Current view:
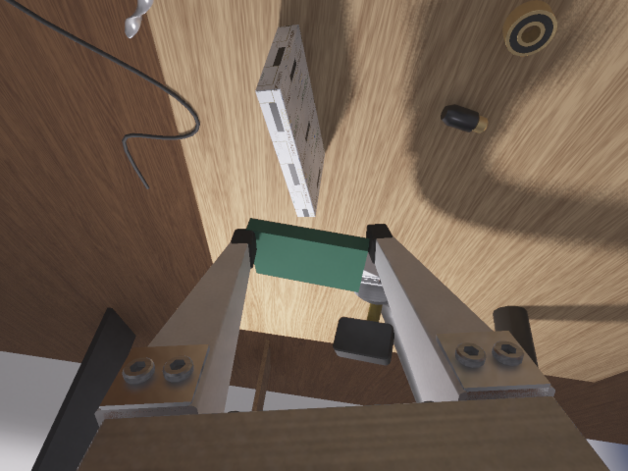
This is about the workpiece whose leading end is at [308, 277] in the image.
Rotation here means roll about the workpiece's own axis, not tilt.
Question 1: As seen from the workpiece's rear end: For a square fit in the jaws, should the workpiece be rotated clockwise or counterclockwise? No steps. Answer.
Counterclockwise
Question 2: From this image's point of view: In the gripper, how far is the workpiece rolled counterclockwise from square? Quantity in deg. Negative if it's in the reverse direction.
-15
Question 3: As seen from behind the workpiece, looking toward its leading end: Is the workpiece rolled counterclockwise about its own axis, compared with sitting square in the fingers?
No
